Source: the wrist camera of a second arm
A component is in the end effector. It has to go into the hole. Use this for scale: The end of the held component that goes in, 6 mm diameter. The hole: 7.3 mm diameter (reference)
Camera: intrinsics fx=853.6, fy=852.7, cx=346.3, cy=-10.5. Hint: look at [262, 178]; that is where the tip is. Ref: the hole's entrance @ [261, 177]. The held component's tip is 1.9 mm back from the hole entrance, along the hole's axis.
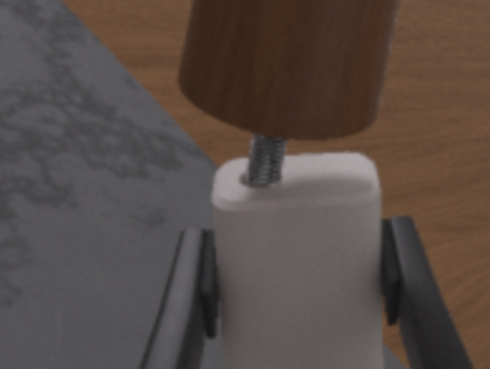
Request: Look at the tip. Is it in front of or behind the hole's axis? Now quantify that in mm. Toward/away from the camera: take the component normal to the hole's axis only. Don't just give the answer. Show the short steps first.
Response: Tip at [262, 178], hole at [261, 177]
Gap along the axis ≈ 1.9 mm
Pushed straight in, it lands at [262, 188]
Its miss has a component of 10.8 px toward the viewer
Scale that way ≈ 2.78 px/mm
Offset = 10.8 / 2.78 = 3.9 mm
So: 3.9 mm in front

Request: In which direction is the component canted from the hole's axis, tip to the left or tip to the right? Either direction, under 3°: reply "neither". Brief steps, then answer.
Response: Tip at [262, 178]
30 mm back along its center line: [295, 12]
If it were straight, that would be at [253, 6]
The difference has a component of 41.3 px to the right
At about 6.36 px/mm, that's 41.3 / 6.36 = 6.5 mm
Its back end leans asin(6.5 / 30) = 13° that way, so its tip points to the left
So: left

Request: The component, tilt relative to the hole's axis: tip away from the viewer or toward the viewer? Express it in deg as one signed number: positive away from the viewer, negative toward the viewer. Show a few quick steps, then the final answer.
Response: If it were straight, the component would be seen about 63° from end-on
It's seen about 60° from end-on
Its back end leans 63 - 60 = 3° toward the viewer, so its tip points away from the viewer
So: 3

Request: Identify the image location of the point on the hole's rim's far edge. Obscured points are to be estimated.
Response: [260, 167]

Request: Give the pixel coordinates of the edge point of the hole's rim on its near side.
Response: [261, 187]
